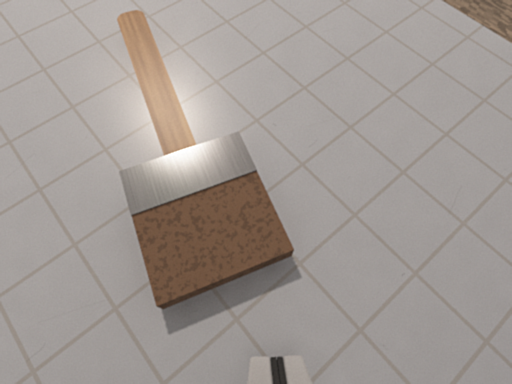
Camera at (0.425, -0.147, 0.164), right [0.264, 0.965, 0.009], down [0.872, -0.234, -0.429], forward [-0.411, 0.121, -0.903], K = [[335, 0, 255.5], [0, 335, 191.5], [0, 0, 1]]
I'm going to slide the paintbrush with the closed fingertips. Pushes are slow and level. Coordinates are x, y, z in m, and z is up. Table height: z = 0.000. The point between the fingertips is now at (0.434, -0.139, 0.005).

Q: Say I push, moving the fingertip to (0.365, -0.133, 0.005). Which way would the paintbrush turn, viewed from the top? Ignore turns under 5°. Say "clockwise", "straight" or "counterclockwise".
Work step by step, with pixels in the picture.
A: The push goes from (276, 368) to (248, 216).
In the picture, it goes mostly up.
The center of mass is at (184, 160).
The push's line passes right of the center of mass.
Pushing up, right of the center of mass, turns it counterclockwise.
Answer: counterclockwise

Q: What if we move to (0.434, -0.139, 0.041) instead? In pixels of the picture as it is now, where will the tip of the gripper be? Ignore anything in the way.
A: (284, 373)

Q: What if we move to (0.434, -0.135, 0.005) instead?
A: (285, 365)

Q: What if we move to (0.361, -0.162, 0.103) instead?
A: (121, 82)
